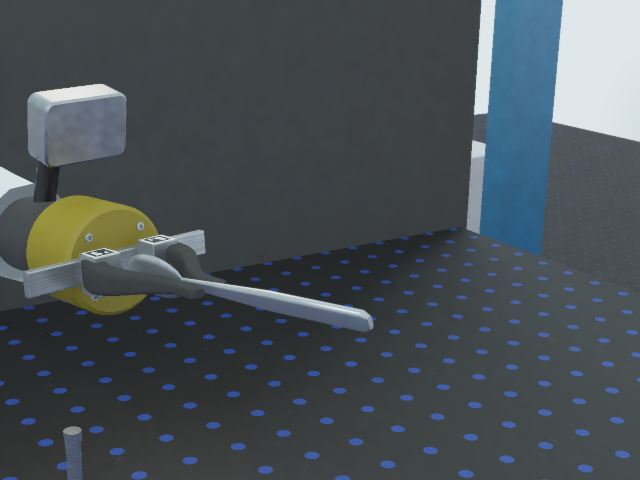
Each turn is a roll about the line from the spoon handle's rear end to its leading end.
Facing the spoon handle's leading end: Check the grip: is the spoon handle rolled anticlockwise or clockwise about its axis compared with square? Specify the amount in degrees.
Anticlockwise, 19°
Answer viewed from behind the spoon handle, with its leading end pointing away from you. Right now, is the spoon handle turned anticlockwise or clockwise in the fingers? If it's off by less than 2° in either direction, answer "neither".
Clockwise
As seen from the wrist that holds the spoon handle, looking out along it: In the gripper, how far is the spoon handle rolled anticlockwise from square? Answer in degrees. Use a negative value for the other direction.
-19
